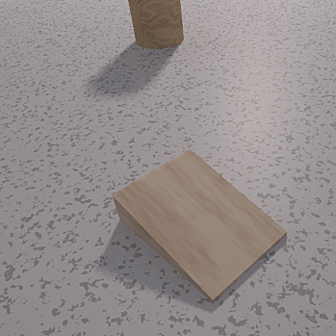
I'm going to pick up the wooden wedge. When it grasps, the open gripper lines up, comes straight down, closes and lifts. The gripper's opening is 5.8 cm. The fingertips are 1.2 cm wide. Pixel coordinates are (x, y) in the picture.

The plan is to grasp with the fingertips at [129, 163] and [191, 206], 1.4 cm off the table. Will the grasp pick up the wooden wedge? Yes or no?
No
